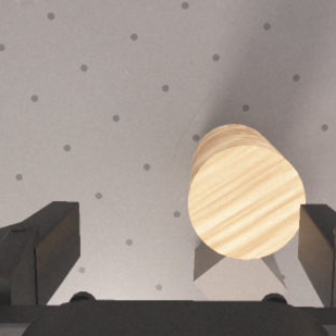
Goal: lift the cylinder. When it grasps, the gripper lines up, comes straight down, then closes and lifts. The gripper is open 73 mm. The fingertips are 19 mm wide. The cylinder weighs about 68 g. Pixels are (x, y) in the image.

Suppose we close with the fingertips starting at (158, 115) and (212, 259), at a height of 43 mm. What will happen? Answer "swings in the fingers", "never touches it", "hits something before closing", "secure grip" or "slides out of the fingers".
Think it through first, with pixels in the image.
Way in: clear.
The fingers overlap it by 20 mm from their tips.
They meet a corner or a slope.
That's too steep for friction to hold.
Answer: slides out of the fingers
